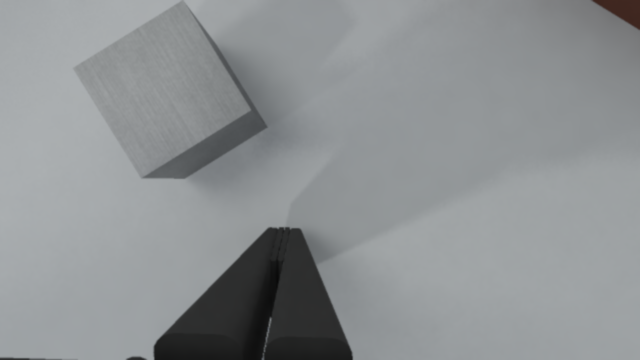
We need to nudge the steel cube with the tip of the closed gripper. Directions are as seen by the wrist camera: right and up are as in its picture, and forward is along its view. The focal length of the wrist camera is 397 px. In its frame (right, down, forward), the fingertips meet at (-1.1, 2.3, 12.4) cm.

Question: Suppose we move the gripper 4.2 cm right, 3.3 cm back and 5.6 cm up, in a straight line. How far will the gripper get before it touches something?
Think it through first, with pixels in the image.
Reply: Path of the gripper's tip: (284, 252) to (453, 35)
Height above the table: 0.5 cm to 3.7 cm
Nothing is in the way.
Answer: All the way
